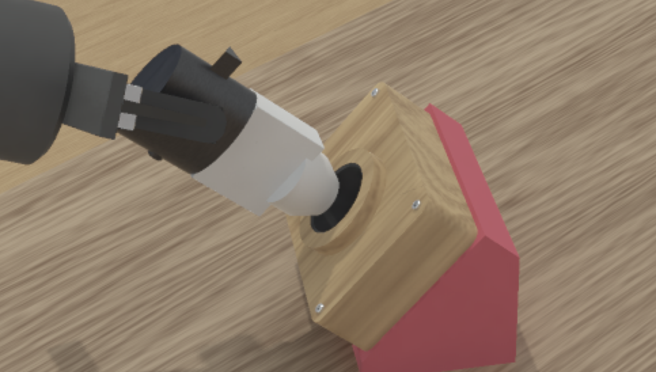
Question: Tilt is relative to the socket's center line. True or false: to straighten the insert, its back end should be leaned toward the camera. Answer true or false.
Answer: false
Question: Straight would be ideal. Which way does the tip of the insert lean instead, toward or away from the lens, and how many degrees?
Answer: Away from the lens, 8.0°
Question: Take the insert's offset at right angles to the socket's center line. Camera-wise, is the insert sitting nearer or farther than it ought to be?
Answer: farther
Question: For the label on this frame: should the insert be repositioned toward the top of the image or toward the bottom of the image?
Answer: Top
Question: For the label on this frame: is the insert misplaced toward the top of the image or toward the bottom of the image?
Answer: Bottom
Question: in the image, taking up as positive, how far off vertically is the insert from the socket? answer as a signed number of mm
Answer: -2 mm
